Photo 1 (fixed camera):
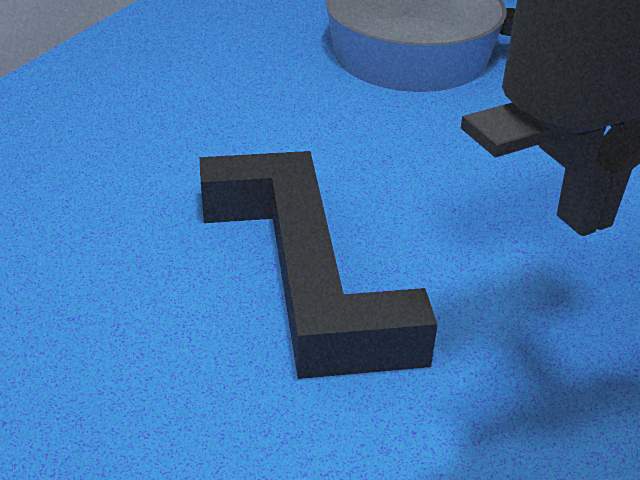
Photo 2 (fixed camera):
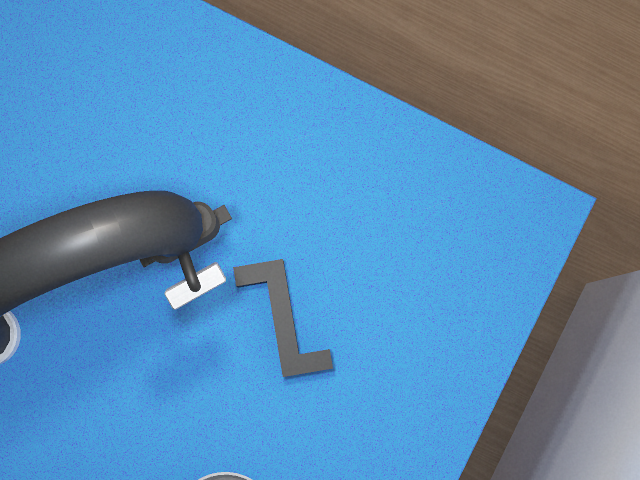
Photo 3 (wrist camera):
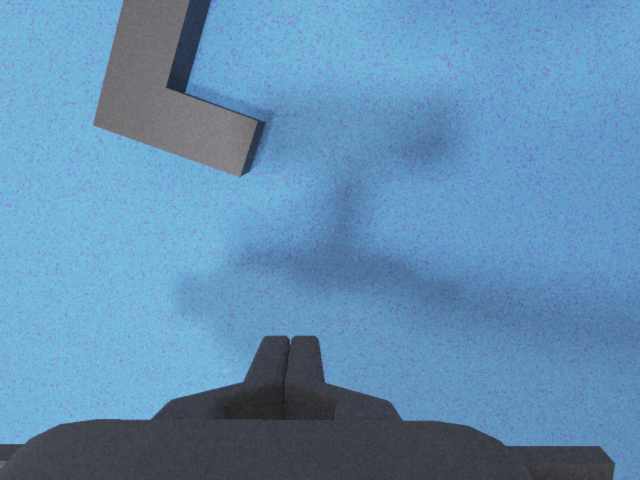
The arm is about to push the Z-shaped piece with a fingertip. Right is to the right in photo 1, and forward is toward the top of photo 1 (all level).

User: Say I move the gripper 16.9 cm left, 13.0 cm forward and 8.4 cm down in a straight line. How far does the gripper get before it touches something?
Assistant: All the way
